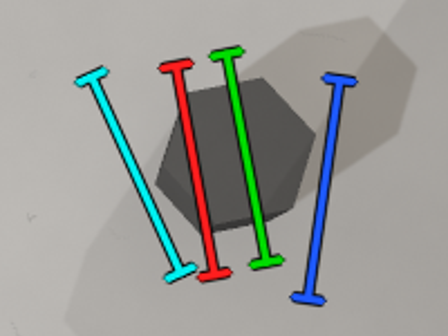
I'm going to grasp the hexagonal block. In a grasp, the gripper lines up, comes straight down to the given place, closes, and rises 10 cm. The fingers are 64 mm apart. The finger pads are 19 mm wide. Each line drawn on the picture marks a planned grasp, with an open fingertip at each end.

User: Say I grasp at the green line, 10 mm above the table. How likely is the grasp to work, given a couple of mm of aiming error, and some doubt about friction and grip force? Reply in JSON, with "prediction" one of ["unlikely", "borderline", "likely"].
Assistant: {"prediction": "likely"}
